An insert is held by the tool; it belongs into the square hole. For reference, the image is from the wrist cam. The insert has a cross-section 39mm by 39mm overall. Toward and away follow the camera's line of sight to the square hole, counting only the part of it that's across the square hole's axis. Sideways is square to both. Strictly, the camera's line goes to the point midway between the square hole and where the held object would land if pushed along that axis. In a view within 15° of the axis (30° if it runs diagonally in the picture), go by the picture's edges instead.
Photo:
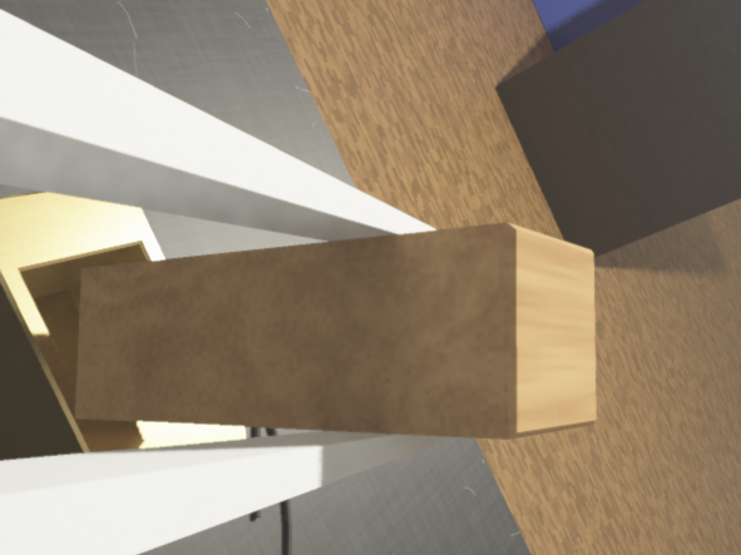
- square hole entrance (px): (114, 315)
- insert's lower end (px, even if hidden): (142, 344)
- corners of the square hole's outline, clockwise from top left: (21, 270), (140, 242), (193, 353), (84, 398)
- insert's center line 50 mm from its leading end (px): (271, 341)
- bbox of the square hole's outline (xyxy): [21, 242, 193, 398]
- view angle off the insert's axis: 36°
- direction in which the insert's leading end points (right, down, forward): [-0.87, 0.04, 0.49]
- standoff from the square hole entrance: 18 mm
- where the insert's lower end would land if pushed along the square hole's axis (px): (107, 362)

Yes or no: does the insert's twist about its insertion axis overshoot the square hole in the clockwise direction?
Yes

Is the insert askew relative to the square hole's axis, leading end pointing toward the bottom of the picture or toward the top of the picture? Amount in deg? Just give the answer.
up, 16°

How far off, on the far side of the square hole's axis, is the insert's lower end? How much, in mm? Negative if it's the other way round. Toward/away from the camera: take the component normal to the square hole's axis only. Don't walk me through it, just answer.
-10

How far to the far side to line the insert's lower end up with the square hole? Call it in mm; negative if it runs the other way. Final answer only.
10
